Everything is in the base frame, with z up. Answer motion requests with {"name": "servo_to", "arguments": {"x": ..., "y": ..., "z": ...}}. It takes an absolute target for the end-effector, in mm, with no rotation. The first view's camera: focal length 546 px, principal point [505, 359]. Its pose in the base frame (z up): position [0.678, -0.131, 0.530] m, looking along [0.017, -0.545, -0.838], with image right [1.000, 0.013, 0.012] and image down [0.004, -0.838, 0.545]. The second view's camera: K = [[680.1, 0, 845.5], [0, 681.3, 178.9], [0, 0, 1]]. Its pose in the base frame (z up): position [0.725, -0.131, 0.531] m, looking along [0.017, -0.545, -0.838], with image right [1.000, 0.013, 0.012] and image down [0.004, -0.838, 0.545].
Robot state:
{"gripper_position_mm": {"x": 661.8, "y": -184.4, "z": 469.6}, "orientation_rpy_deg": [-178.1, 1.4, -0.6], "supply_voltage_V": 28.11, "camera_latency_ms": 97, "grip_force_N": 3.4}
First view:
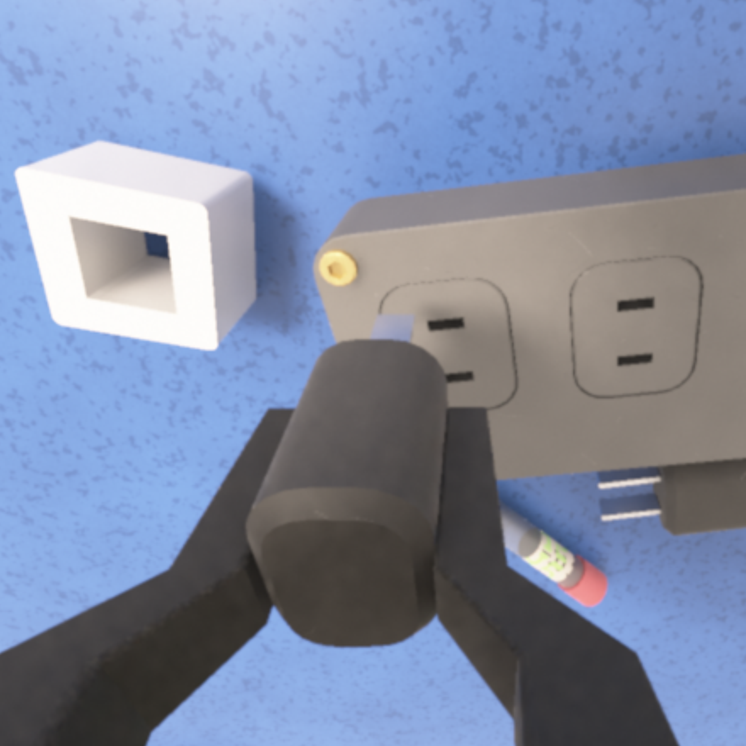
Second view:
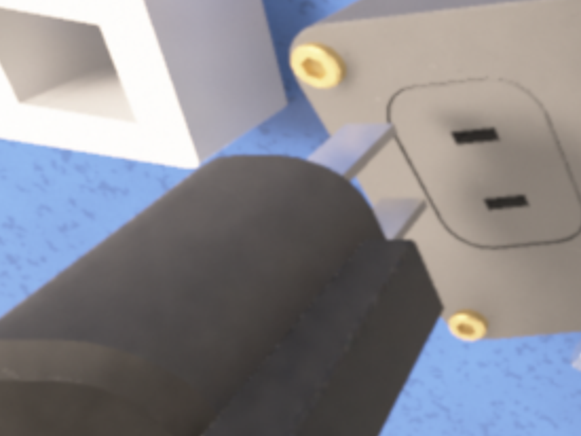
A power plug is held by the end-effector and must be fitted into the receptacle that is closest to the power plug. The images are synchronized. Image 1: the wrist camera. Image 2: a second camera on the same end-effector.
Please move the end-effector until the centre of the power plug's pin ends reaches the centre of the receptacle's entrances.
{"name": "servo_to", "arguments": {"x": 669.9, "y": -191.7, "z": 459.4}}
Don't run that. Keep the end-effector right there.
{"name": "servo_to", "arguments": {"x": 661.8, "y": -184.4, "z": 469.6}}
